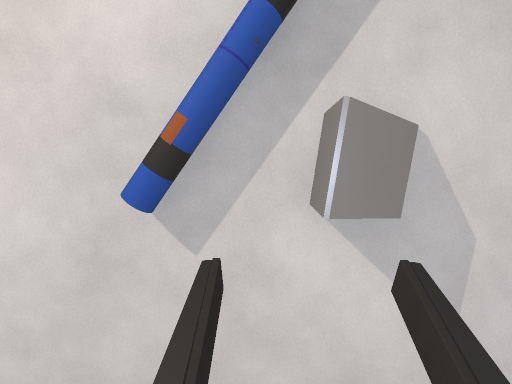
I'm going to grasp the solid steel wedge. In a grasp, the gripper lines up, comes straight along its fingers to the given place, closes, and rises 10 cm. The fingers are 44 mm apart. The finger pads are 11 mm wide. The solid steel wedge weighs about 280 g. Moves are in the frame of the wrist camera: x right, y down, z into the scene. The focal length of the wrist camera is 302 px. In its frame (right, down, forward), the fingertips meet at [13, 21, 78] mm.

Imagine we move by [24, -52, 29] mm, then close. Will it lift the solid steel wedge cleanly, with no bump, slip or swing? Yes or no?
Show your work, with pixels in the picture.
Open fingertips: [298, 105] and [425, 103]
Their height above the table: 31 mm
Way in: clear.
The fingers overlap it by 8 mm from their tips.
Width at the pads: 10 mm
Once gripped, the pads press on it about 30° from head-on.
Weight: about 280 g
Center of mass: [356, 164]
That's more twist than the pads can resist.
Answer: No

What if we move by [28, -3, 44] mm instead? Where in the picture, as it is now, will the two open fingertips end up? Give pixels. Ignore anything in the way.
[303, 236] and [413, 237]

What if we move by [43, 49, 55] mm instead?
[333, 350] and [435, 352]

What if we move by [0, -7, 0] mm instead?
[222, 245] and [394, 247]

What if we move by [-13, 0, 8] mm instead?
[181, 265] and [335, 266]

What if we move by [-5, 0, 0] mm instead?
[203, 272] and [375, 274]

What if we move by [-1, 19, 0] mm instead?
[218, 346] and [390, 350]
